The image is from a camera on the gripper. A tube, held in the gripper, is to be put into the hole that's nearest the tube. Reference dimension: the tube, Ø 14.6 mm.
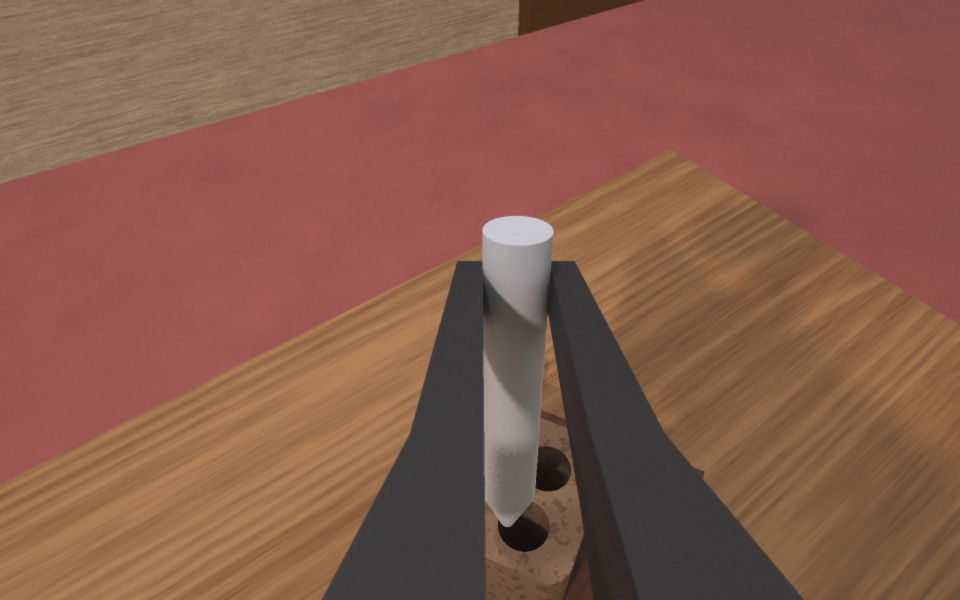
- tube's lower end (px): (507, 521)
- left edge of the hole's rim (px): (497, 522)
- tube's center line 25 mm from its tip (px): (509, 458)
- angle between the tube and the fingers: 90°
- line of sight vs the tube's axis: 38°
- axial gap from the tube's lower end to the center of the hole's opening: 7.3 mm
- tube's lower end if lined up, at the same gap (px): (524, 515)
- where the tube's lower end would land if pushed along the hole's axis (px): (506, 531)
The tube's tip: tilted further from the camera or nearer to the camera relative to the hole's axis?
nearer
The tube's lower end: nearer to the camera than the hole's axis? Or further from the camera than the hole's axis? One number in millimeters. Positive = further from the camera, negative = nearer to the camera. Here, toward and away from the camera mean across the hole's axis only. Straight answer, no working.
-2.3
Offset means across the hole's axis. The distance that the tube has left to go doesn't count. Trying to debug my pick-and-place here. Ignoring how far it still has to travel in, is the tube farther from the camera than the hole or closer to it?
Closer
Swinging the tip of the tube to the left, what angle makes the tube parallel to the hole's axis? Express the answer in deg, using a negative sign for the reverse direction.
1
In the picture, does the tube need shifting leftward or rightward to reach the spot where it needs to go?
It needs shifting rightward.
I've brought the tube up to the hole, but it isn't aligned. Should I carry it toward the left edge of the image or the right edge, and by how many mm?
The right edge, 4.8 mm
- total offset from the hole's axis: 5.3 mm
